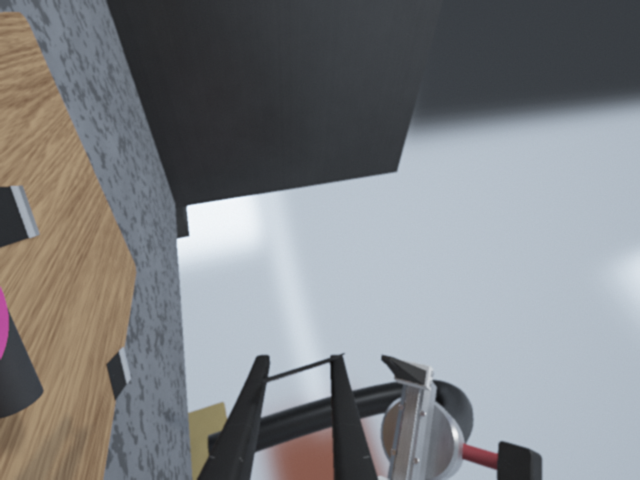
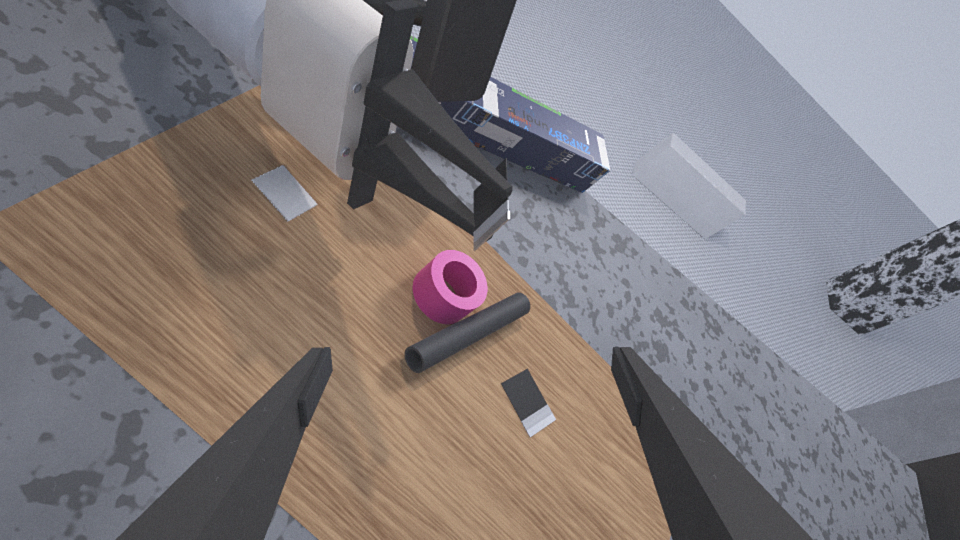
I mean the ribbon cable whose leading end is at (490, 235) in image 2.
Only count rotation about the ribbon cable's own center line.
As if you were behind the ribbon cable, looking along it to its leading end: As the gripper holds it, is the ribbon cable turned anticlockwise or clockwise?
Anticlockwise
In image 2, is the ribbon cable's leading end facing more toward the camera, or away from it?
Toward
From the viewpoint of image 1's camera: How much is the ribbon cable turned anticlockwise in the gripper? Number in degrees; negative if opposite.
17
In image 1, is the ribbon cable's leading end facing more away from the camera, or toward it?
Away
